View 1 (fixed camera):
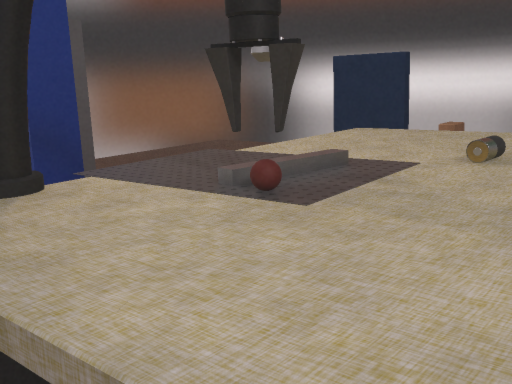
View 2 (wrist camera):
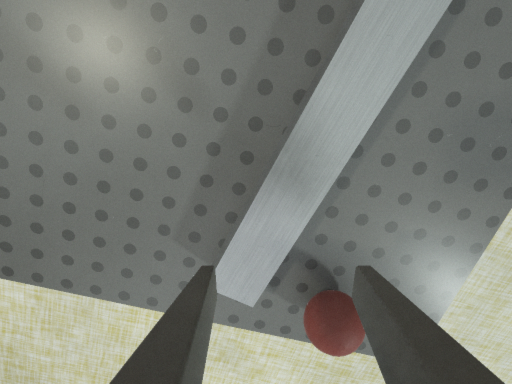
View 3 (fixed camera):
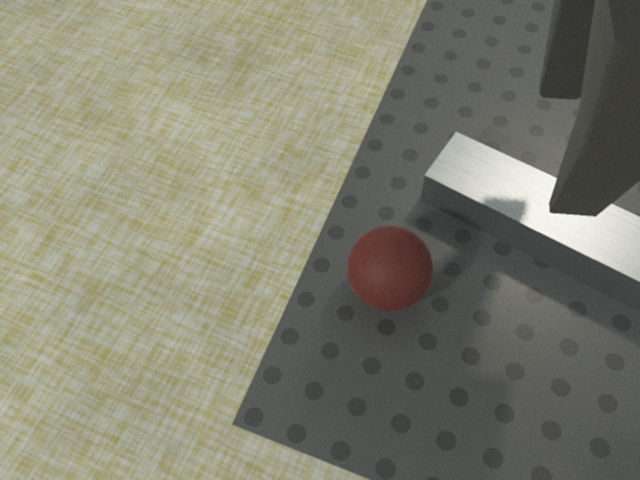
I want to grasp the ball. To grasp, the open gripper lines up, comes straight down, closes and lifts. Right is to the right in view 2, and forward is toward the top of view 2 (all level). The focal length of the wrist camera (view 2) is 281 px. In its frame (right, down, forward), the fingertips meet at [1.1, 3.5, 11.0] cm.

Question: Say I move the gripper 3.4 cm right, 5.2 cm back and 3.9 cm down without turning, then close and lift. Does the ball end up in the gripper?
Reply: Yes.

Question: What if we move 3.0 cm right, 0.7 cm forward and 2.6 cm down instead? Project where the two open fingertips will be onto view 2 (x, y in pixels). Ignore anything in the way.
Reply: [286, 233] and [401, 233]

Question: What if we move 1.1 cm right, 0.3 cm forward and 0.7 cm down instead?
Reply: [244, 266] and [375, 266]
